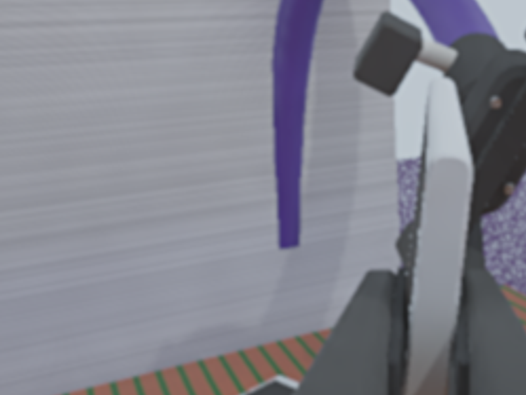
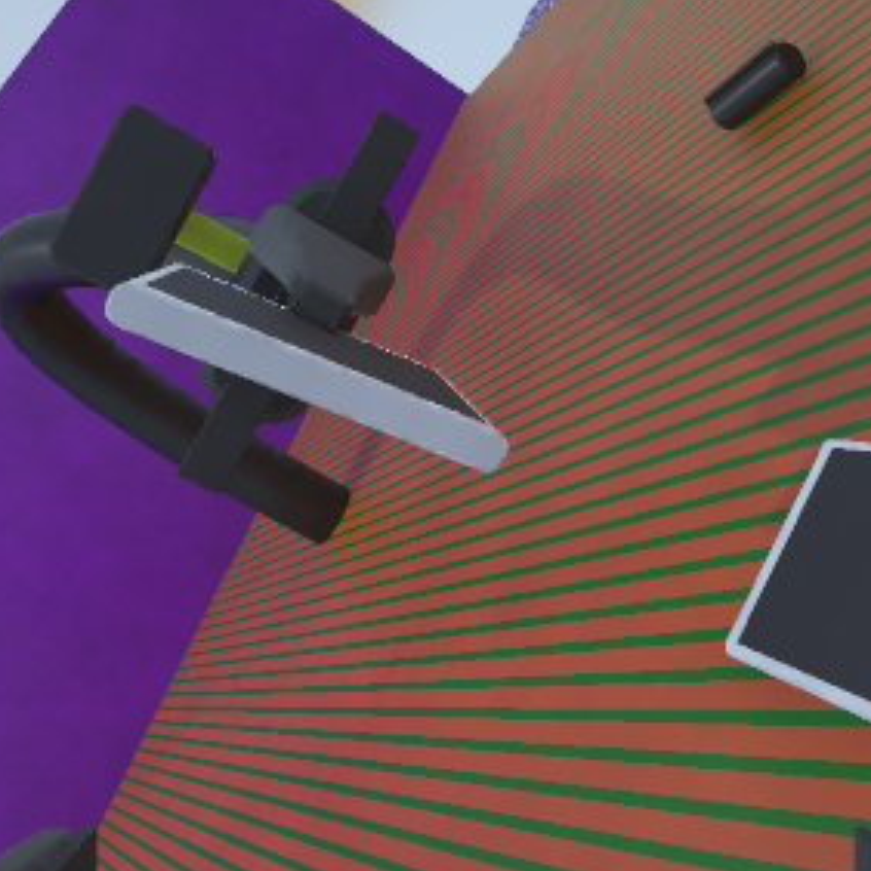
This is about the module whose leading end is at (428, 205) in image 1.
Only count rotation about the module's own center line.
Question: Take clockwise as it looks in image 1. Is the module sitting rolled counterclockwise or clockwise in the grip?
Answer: clockwise
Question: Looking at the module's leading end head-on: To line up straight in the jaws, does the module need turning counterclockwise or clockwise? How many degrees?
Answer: clockwise, 6°
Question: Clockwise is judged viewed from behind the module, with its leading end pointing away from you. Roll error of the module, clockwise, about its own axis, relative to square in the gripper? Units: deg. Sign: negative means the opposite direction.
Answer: 6
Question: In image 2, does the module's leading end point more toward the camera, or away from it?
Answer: toward
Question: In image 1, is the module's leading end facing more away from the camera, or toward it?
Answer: away
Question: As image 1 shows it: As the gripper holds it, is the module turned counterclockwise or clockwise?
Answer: clockwise
